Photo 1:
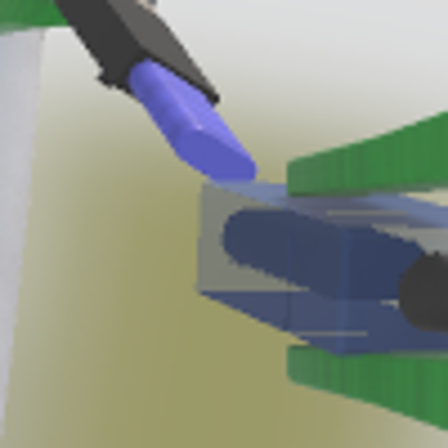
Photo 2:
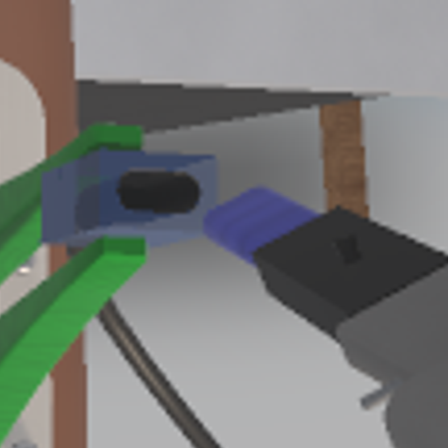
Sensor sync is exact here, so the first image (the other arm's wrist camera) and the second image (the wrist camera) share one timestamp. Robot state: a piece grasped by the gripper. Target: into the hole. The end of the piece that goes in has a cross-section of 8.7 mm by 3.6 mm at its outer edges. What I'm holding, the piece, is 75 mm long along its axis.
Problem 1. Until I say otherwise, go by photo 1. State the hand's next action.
Tilt the piece's back end 16° toward the bottom of the picture, pivoting on its tip. Twist it 30° clockwise, as seen from its back end. Move the piece 4.5 mm toward the bottom of the picture and 1.1 mm nearer to the camera. Then push it straight in.
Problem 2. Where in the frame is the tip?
(217, 160)
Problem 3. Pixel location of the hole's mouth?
(279, 237)
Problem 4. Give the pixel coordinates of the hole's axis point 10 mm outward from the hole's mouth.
(234, 221)
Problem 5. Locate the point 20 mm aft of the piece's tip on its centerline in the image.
(161, 83)
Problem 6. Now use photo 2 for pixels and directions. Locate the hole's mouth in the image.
(159, 191)
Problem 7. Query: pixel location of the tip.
(238, 212)
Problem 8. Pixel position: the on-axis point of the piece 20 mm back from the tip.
(312, 254)
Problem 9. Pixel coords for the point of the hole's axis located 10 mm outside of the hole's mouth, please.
(185, 182)
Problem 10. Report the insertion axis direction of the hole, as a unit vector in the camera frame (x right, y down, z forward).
[-0.38, 0.03, 0.92]
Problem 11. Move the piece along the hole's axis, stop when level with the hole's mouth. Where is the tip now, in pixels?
(178, 228)
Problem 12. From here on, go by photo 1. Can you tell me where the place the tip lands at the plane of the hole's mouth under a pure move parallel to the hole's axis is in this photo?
(309, 187)
